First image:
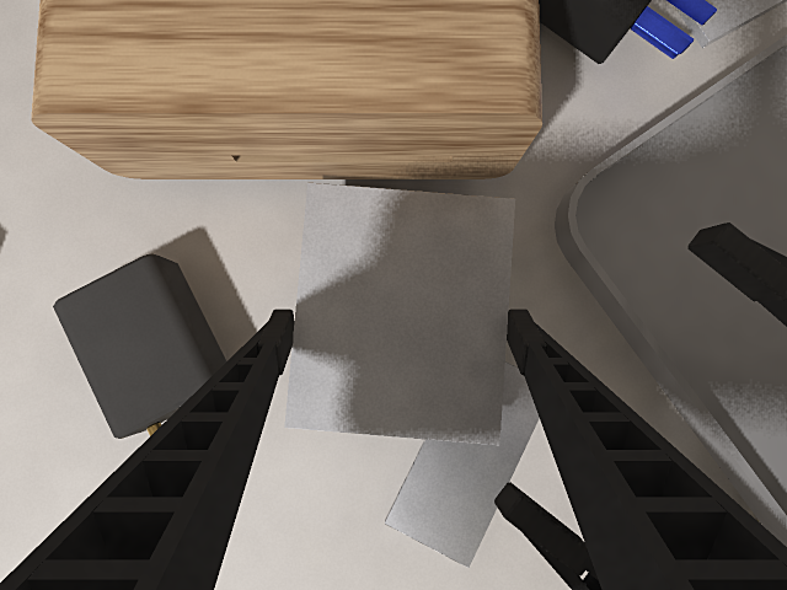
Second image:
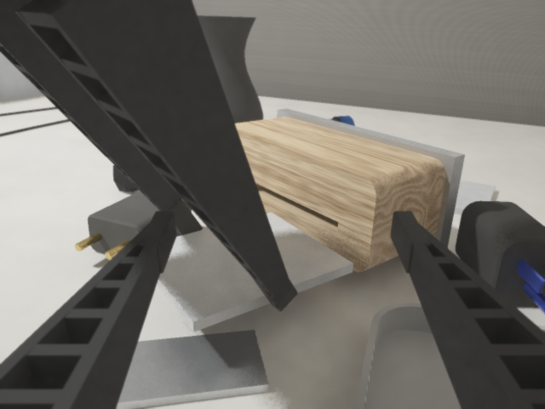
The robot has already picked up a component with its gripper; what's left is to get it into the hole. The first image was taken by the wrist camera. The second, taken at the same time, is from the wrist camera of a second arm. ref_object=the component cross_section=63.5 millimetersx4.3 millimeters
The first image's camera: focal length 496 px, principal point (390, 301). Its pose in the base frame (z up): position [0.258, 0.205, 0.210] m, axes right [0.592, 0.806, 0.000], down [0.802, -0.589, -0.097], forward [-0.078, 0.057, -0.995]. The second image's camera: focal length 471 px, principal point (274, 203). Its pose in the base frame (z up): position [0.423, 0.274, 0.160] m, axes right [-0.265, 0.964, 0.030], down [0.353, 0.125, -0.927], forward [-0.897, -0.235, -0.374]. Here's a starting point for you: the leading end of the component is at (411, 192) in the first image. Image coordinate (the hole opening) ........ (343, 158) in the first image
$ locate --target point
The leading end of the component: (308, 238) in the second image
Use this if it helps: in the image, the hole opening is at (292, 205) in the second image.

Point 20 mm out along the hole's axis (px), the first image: (342, 225)
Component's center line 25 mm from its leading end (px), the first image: (404, 272)
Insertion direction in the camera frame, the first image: [0.00, -1.00, 0.10]
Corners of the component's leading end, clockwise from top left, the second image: (271, 212), (353, 263), (353, 271), (271, 219)
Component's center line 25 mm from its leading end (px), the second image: (263, 252)
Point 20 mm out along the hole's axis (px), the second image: (261, 214)
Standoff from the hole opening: 7.2 mm
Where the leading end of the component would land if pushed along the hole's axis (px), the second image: (319, 235)
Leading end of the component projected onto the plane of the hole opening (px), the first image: (411, 169)

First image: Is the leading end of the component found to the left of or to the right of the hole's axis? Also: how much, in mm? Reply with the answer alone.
20.4 mm right

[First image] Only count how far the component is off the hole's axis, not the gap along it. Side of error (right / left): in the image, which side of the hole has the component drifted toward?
Right

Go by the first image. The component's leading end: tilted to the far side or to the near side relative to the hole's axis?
Near side

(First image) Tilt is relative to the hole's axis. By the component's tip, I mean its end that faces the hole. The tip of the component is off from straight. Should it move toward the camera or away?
away

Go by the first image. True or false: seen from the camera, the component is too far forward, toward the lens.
False

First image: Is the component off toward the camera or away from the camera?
away from the camera

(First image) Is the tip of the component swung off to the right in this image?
Yes.

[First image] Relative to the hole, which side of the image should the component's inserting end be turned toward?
Left
